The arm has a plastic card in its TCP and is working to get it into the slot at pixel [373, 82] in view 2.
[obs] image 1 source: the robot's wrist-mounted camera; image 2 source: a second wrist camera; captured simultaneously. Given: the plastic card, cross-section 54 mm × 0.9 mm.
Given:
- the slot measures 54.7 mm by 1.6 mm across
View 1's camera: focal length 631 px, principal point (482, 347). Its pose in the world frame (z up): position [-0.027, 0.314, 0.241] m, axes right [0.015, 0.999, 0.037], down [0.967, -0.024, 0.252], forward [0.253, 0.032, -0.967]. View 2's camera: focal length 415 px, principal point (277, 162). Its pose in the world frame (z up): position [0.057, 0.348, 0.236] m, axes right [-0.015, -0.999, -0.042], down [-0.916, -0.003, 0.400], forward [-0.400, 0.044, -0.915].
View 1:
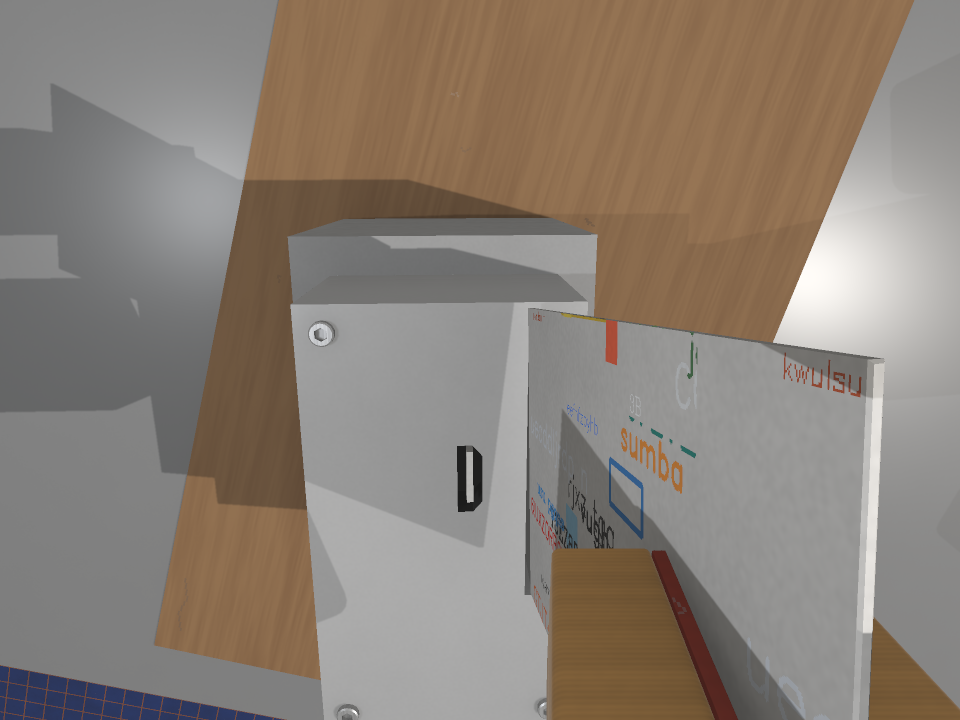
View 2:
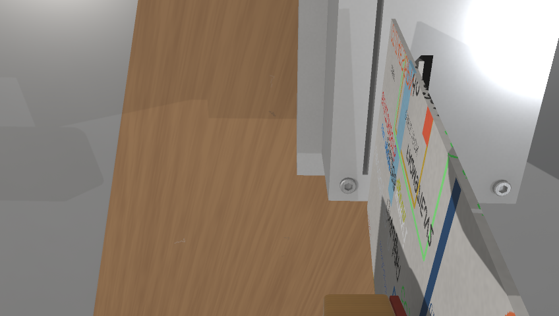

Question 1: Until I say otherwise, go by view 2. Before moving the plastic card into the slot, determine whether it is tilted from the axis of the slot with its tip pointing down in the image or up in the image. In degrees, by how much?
9° up
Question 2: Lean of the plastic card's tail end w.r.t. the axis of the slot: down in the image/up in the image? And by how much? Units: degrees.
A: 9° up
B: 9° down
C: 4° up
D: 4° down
B
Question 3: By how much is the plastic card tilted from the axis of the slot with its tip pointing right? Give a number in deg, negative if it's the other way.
5
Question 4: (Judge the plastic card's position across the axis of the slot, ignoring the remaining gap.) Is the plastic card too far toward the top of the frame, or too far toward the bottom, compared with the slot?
Too far toward the bottom
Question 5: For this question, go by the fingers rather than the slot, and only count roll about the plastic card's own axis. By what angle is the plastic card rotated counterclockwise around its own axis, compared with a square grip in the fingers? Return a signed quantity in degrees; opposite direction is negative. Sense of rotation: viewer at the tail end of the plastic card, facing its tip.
1
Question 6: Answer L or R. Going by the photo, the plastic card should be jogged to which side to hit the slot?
L
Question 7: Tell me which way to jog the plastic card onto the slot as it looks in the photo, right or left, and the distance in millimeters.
Left, 0.9 millimeters
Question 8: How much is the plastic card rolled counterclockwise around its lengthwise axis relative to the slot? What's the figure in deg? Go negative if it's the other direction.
0
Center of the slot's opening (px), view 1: (530, 477)
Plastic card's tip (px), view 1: (531, 452)
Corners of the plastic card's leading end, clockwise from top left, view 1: (527, 315), (532, 315), (534, 584), (530, 585)
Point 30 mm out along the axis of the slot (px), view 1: (551, 564)
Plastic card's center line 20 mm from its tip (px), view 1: (556, 485)
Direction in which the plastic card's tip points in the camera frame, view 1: [-0.12, -0.09, 0.99]
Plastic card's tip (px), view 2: (379, 125)
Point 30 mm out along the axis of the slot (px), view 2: (398, 116)
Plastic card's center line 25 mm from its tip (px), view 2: (388, 181)
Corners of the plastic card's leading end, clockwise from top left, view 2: (390, 24), (394, 24), (370, 203), (367, 203)
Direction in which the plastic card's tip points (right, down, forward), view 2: [0.12, -0.54, 0.83]
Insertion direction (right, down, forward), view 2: [0.04, -0.40, 0.92]
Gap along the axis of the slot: 8.4 mm
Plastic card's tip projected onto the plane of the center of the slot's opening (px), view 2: (373, 115)
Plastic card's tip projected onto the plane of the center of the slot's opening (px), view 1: (526, 435)
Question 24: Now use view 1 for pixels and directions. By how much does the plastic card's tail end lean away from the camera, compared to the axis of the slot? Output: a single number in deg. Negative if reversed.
-8
